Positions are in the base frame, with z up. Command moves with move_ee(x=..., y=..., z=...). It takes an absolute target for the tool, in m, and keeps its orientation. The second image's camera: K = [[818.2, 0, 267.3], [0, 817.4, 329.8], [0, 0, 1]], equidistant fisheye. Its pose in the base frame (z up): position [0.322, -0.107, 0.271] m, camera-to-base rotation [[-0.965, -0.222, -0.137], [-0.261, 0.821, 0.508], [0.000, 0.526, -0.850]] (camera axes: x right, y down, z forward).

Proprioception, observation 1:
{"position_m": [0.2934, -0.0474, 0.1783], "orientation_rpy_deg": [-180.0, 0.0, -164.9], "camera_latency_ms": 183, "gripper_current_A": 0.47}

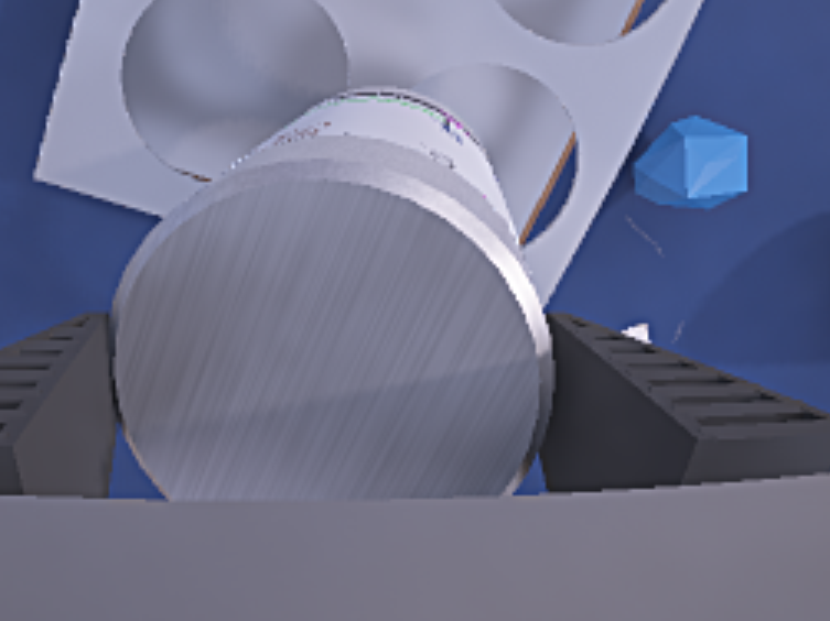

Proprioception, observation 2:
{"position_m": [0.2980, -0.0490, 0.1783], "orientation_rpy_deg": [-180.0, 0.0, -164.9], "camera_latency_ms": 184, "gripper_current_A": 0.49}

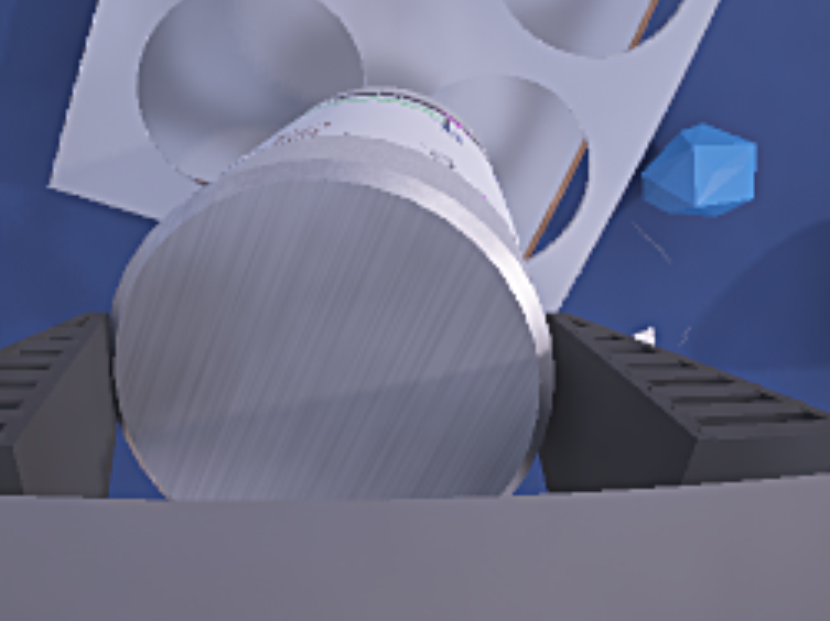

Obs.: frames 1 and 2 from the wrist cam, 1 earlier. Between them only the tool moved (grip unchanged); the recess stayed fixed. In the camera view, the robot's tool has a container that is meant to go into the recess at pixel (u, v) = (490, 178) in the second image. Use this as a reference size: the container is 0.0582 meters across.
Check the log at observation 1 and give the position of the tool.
[0.2934, -0.0474, 0.1783]

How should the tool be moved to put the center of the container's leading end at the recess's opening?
move_ee(x=0.2665, y=-0.0580, z=0.1613)
